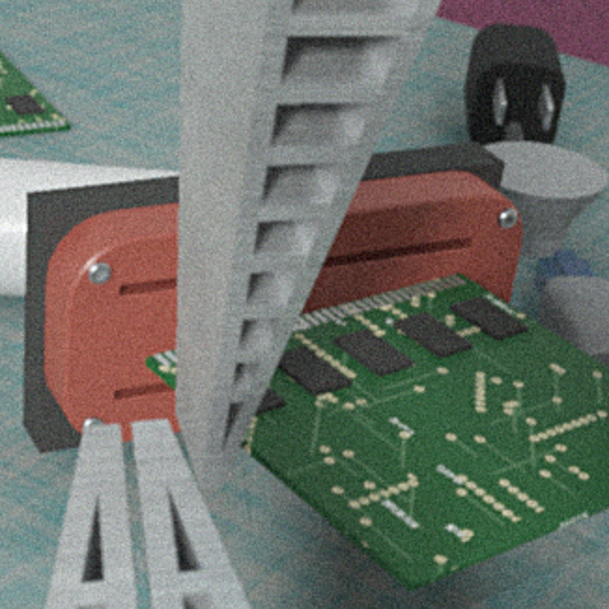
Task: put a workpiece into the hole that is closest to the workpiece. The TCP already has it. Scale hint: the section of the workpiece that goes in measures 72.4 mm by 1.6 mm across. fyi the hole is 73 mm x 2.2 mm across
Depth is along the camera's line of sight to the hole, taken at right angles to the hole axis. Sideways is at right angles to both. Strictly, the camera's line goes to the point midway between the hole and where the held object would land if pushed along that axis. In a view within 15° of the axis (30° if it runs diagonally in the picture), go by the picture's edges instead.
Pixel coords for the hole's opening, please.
(304,266)
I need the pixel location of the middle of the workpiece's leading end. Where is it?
(312,315)
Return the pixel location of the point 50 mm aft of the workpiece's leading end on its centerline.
(514,462)
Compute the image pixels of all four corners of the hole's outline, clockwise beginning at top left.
(125,285), (467,238), (465,248), (125,296)
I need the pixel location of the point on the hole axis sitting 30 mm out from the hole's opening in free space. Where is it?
(383,345)
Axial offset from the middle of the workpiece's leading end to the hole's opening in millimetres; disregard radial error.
15.2 mm
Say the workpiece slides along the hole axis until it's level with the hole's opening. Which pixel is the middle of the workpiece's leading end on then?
(275,276)
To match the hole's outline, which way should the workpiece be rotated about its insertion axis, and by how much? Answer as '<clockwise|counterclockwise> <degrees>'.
counterclockwise 2
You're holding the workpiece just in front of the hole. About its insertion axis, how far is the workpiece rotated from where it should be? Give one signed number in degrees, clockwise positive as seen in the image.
+2°
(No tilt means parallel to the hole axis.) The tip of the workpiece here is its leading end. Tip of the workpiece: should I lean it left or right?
Right.
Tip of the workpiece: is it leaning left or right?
Left.
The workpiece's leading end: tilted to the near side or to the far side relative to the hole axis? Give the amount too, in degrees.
Near side, 10°
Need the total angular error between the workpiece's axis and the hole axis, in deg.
13°
